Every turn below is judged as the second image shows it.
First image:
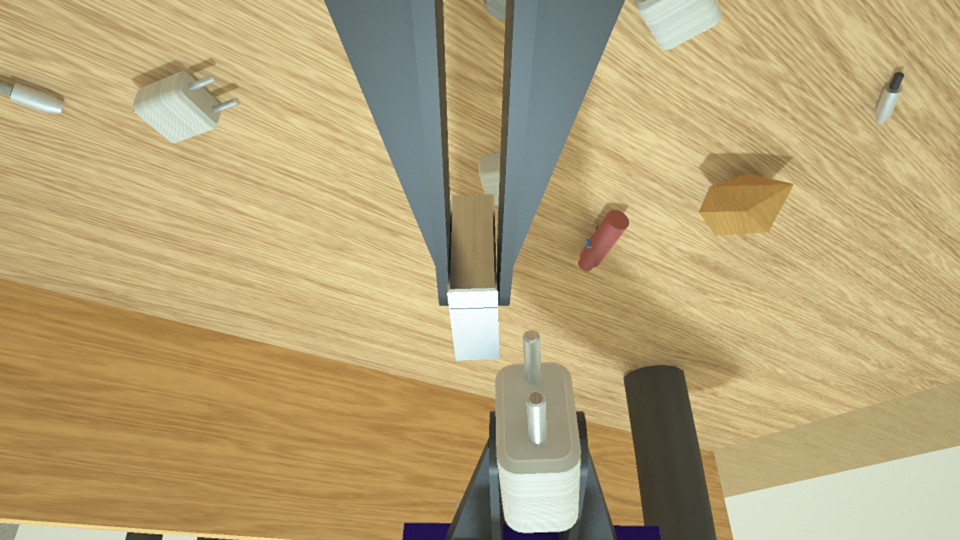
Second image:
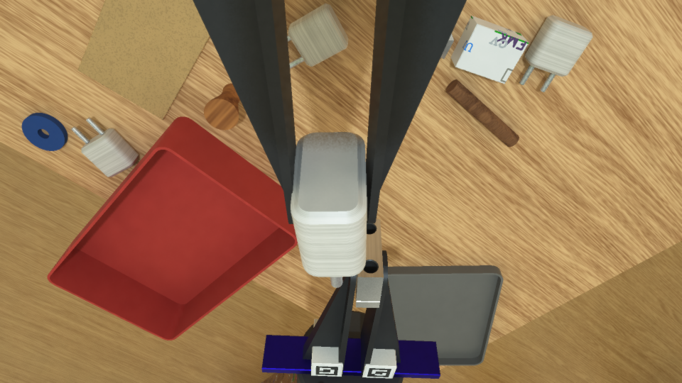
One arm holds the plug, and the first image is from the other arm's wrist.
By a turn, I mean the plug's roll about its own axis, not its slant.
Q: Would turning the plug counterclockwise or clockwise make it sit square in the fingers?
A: Counterclockwise
